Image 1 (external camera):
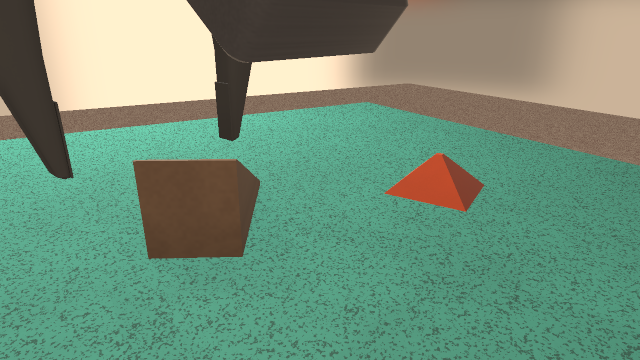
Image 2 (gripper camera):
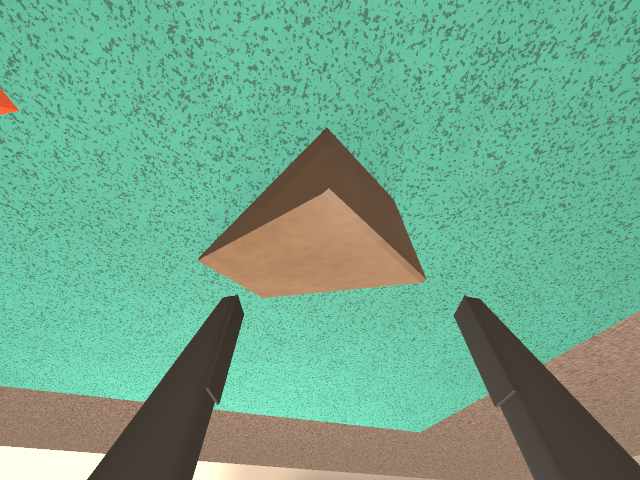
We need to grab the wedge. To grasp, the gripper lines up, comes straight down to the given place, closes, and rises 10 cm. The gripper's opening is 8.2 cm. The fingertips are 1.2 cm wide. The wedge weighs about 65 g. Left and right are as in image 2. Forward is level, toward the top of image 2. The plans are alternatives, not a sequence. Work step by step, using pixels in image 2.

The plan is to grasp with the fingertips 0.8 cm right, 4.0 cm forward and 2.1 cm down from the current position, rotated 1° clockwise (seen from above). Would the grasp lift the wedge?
Open fingertips: (257, 181) and (496, 186)
Their height above the table: 2.1 cm
Way in: clear.
The fingers overlap it by 2.7 cm from their tips.
They meet a corner or a slope.
That's too steep for friction to hold.
Answer: No.

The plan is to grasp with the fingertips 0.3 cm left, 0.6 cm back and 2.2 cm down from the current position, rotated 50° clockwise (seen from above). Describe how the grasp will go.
Open fingertips: (273, 215) and (386, 313)
Their height above the table: 1.9 cm
Way in: a finger hits the wedge at (276, 231).
Answer: A finger hits the wedge on the way in.

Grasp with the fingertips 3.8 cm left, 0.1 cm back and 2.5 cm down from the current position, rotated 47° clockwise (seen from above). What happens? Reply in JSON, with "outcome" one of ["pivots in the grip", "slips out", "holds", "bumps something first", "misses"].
Open fingertips: (177, 203) and (323, 300)
Their height above the table: 1.7 cm
Way in: clear.
The fingers overlap it by 0.7 cm from their tips.
Width at the pads: 4.4 cm
Once gripped, the pads press on it head-on.
Weight: about 65 g
Center of mass: (305, 235), 2.4 cm horizontally from the middle of where it's gripped
The pads can hold that.
Answer: {"outcome": "holds"}
